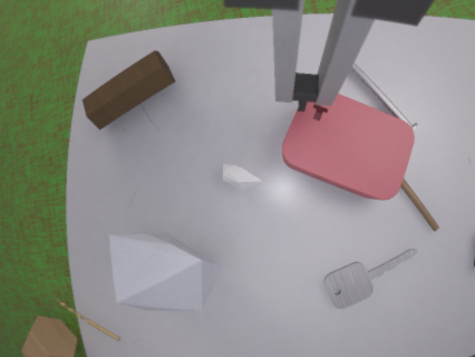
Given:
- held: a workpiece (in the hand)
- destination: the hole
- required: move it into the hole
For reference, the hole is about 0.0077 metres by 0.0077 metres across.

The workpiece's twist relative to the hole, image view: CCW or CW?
CCW
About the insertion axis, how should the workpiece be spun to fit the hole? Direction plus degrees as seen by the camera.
CW 18°
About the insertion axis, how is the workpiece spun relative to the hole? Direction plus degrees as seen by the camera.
CCW 18°
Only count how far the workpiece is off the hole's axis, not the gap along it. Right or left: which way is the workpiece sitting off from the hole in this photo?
left
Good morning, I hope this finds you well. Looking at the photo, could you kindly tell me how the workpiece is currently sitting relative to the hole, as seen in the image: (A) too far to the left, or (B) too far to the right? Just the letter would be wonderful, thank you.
A
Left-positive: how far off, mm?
9.5 mm
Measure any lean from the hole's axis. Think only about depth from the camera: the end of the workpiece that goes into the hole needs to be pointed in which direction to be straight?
Away from the camera
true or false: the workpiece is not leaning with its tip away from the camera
true
